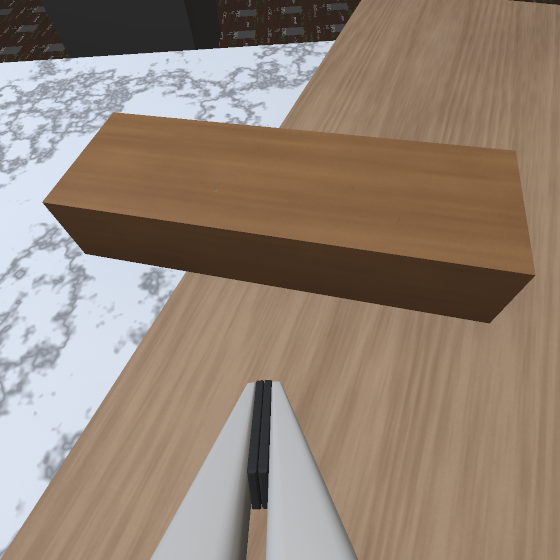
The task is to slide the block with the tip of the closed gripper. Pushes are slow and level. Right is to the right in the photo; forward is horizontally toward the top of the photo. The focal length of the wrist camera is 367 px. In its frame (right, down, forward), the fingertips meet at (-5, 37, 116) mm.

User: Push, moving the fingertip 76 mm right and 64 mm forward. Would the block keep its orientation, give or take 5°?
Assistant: No
